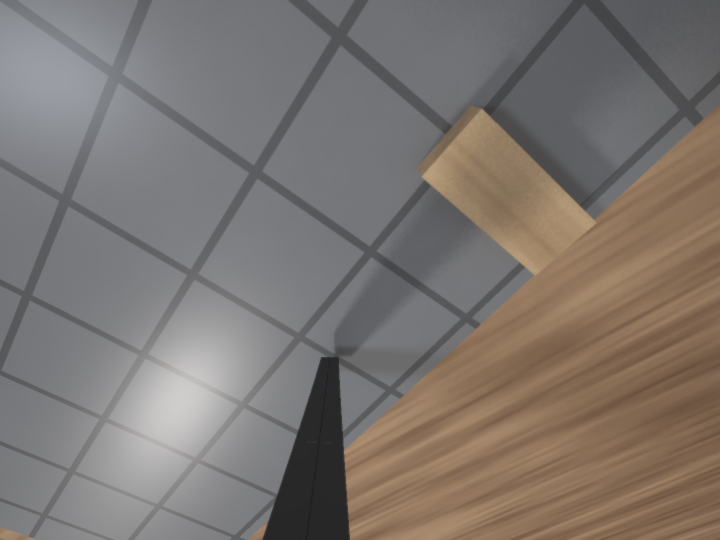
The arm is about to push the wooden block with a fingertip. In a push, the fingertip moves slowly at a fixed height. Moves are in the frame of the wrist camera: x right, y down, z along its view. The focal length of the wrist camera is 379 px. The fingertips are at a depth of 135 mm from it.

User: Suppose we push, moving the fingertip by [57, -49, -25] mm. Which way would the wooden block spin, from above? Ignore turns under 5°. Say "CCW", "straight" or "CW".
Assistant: CCW

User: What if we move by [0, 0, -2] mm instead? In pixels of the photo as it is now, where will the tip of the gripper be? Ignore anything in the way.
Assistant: [330, 368]

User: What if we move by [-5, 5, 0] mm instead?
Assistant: [316, 379]
